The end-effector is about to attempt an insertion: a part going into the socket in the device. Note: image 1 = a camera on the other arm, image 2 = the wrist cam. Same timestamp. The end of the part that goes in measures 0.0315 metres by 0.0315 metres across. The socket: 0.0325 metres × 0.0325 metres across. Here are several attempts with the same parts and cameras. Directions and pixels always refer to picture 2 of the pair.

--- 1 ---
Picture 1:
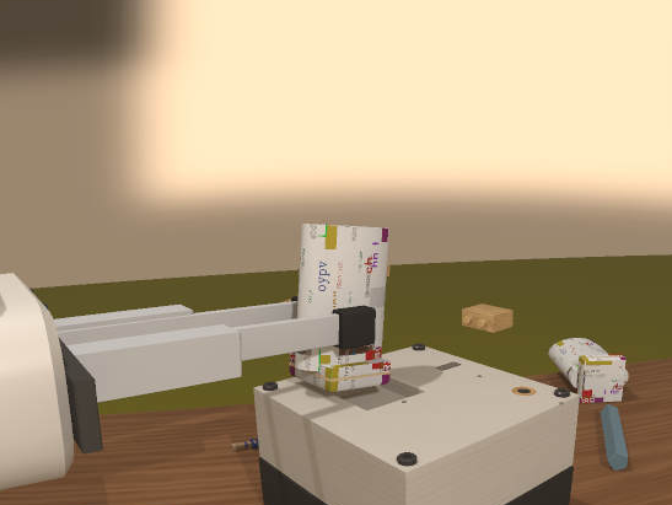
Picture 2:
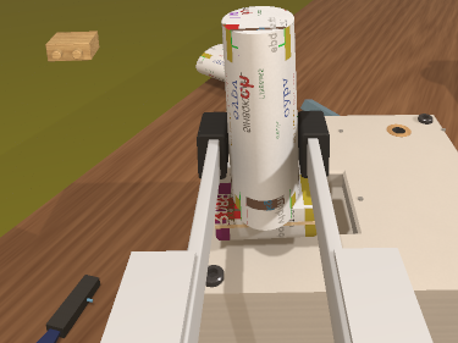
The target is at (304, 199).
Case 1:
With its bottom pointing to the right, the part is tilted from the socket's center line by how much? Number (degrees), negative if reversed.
+2

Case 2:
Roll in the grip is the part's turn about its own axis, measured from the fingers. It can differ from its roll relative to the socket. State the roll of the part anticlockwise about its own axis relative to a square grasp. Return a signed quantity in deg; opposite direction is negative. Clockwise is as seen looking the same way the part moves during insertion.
0

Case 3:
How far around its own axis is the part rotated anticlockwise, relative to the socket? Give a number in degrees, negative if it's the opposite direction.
0

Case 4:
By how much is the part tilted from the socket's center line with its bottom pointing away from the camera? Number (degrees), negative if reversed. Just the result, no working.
-7

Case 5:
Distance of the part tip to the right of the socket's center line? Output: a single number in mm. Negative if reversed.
-13.2

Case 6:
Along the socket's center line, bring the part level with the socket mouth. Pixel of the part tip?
(266, 216)

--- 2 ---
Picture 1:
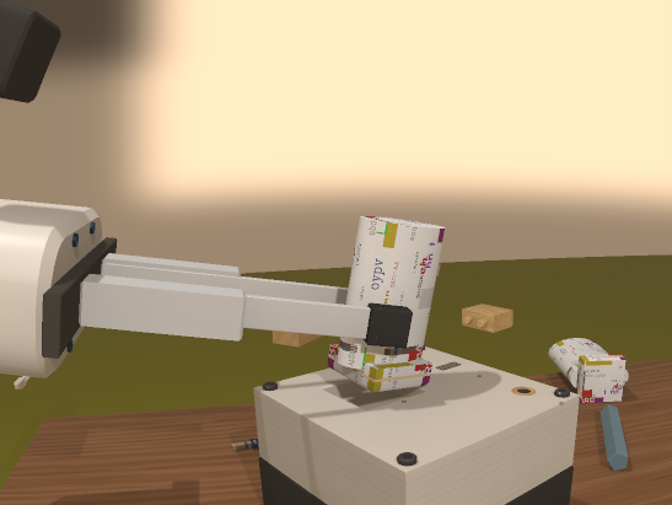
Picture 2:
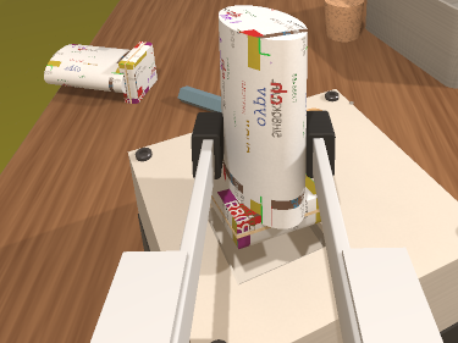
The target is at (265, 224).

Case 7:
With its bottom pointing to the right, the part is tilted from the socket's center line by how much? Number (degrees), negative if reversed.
-2

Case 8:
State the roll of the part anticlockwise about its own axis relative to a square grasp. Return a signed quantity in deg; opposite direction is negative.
+25

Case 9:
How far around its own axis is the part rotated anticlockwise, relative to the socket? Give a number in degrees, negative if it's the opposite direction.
+1

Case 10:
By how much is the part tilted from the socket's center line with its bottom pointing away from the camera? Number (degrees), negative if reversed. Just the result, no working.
-10

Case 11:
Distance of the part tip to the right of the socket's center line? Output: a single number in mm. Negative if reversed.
-0.8

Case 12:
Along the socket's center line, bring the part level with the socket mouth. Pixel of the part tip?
(262, 219)
